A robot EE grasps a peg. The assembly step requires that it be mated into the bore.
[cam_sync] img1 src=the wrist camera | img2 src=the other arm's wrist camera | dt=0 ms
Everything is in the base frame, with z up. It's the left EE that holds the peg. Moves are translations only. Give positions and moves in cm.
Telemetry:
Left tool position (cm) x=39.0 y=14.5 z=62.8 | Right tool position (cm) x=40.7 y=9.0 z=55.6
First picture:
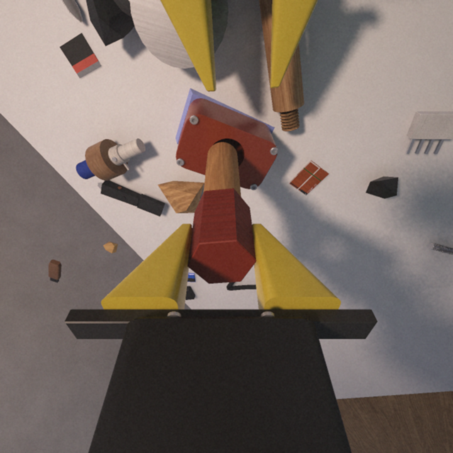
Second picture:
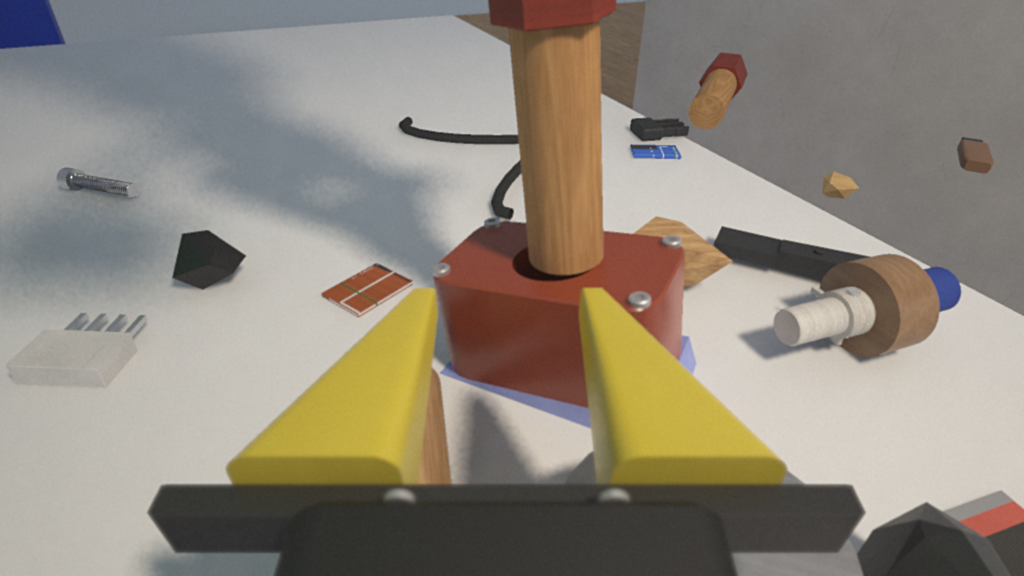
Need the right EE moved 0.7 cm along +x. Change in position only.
x=0.7 y=0.0 z=0.0
